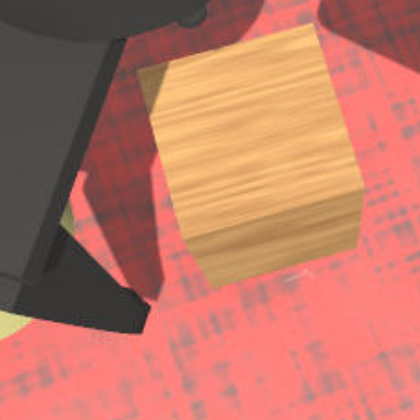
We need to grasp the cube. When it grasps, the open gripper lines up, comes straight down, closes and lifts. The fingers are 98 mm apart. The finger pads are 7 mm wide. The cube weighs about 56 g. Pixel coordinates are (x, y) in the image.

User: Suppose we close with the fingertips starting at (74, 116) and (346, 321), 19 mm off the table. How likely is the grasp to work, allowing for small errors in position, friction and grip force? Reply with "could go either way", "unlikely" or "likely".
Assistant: unlikely
